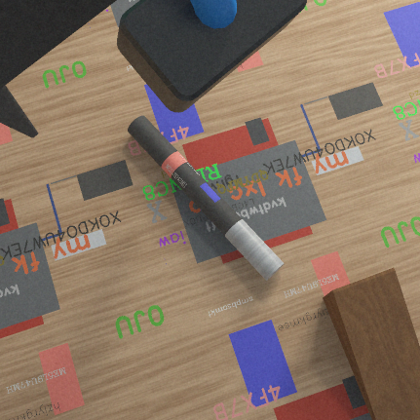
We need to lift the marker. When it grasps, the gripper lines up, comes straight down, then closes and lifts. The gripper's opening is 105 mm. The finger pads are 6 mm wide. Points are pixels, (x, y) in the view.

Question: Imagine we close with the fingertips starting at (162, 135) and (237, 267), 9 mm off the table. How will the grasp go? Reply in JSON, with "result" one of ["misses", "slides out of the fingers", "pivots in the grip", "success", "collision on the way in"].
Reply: {"result": "collision on the way in"}
